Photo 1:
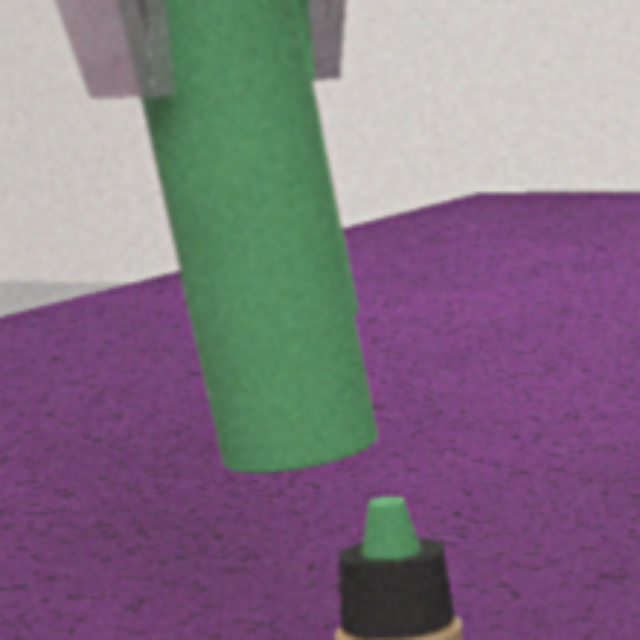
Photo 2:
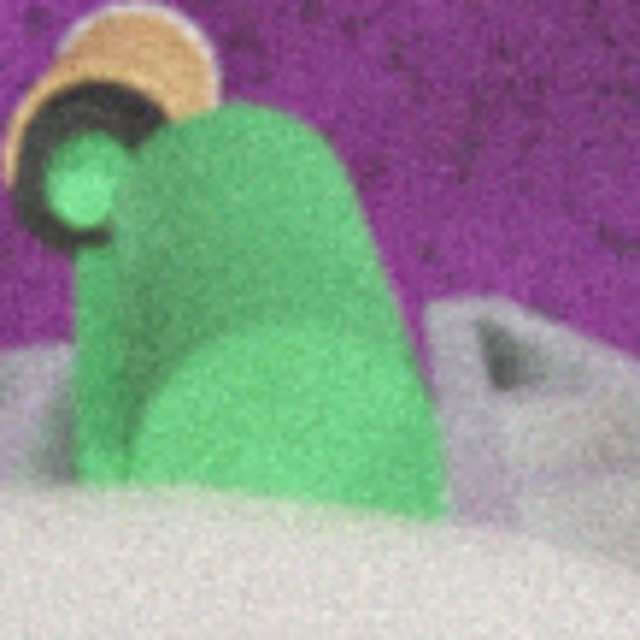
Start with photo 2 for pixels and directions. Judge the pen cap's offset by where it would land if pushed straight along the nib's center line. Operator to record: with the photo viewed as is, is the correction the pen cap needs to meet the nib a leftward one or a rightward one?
Leftward
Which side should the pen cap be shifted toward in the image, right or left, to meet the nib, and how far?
Left, 10 mm
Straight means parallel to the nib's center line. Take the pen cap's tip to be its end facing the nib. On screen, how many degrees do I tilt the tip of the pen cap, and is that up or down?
3°, down
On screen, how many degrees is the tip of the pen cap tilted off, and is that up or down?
3°, up
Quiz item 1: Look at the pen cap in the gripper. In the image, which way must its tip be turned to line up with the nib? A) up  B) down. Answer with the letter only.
B
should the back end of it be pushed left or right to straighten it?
left
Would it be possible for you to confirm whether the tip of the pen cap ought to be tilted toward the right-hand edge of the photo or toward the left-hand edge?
It ought to be tilted toward the right-hand edge.
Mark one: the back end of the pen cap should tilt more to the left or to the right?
left
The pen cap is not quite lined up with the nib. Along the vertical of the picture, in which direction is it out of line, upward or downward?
Downward
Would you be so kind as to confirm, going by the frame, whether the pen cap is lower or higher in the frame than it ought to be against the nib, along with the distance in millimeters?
Lower, 1 mm
